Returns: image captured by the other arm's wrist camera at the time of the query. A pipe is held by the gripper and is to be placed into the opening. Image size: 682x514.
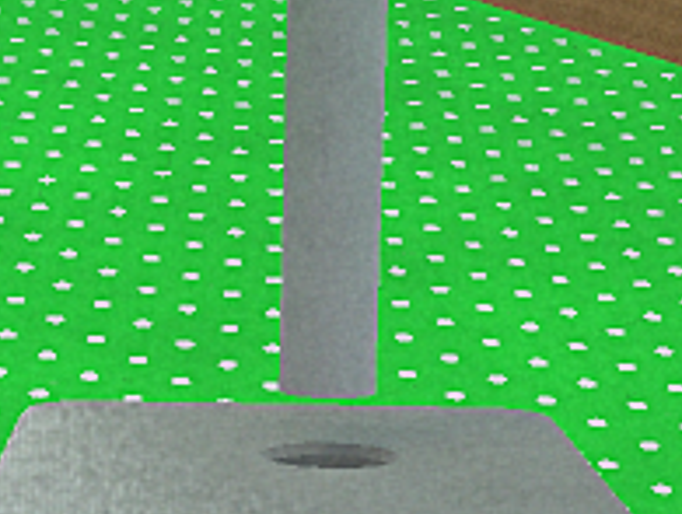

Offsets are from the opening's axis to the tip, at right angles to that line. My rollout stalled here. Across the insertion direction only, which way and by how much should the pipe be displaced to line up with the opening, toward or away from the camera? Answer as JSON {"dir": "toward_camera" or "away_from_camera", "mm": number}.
{"dir": "toward_camera", "mm": 5.1}
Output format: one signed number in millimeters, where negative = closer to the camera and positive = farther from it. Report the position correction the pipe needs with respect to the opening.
-5.1
